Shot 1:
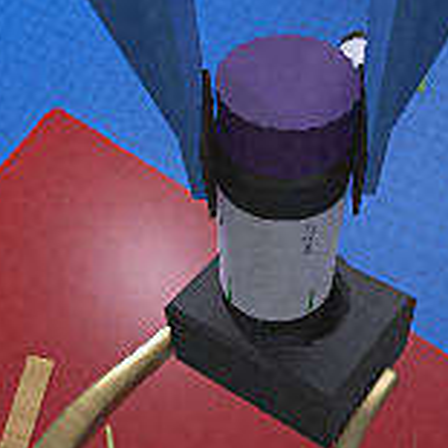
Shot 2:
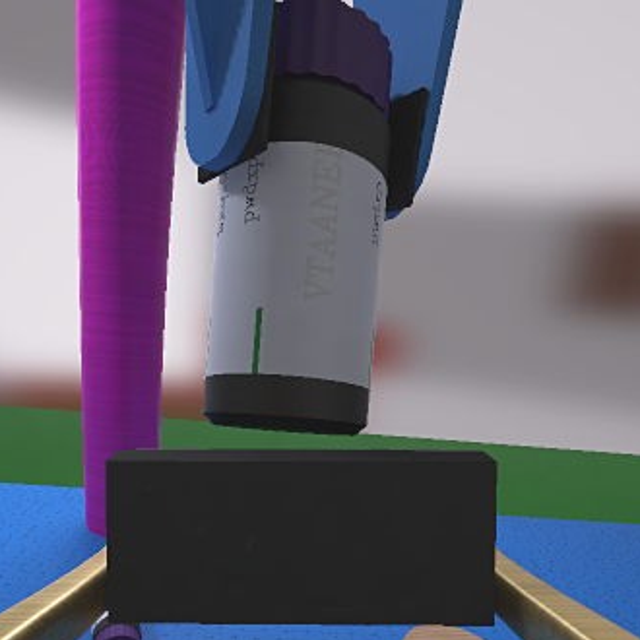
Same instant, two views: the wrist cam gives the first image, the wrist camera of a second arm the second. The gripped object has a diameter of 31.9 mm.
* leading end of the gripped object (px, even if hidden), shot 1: (274, 294)
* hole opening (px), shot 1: (289, 298)
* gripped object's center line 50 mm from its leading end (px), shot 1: (283, 158)
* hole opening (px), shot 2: (297, 449)
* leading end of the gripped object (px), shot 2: (284, 430)
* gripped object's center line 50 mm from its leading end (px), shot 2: (304, 170)
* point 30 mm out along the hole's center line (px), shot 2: (297, 300)
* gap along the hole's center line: 3.7 mm
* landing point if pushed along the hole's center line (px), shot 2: (284, 449)
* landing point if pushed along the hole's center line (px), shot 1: (275, 302)
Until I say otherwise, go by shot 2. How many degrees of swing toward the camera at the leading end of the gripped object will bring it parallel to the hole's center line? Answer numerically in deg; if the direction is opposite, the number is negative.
0
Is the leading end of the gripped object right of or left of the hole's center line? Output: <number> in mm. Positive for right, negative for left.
-2.6
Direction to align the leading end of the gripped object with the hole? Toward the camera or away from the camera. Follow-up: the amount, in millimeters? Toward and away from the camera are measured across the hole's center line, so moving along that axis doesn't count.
away, 3.6 mm
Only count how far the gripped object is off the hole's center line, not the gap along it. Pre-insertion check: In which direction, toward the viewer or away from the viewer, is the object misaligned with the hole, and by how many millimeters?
Toward the viewer, 3.6 mm
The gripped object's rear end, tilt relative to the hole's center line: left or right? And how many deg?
right, 4°
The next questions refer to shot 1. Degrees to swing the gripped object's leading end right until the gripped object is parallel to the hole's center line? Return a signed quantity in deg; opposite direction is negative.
3
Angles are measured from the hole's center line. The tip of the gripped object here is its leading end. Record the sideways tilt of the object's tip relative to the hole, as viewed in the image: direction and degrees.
Left, 3°
